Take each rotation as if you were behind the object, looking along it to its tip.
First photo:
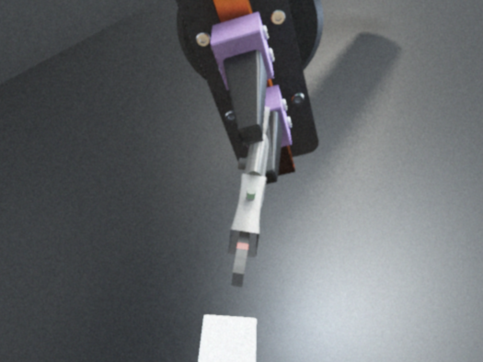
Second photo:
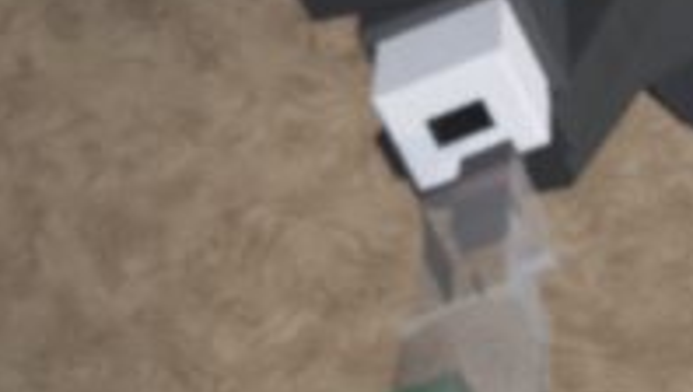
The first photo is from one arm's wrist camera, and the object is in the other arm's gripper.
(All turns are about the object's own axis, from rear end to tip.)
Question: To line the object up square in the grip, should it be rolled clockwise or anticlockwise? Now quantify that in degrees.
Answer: 21° clockwise
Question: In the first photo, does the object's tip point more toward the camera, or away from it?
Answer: toward
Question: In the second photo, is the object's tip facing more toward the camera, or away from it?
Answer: away
